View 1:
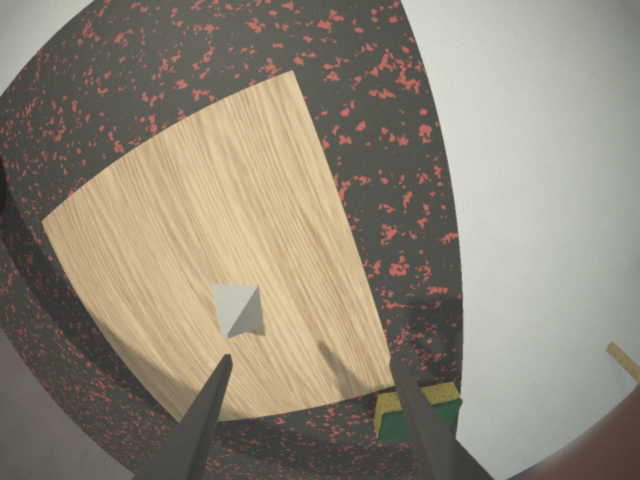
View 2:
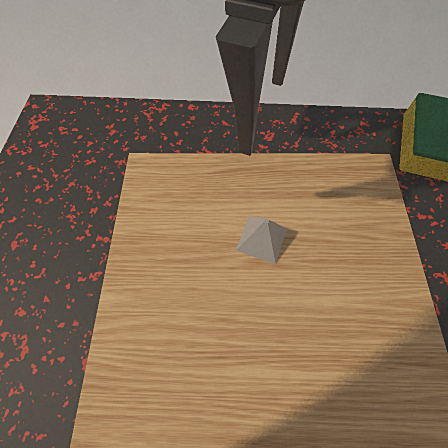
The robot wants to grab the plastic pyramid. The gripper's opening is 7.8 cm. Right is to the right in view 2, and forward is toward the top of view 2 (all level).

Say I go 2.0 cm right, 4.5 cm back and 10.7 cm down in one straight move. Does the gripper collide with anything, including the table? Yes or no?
Yes
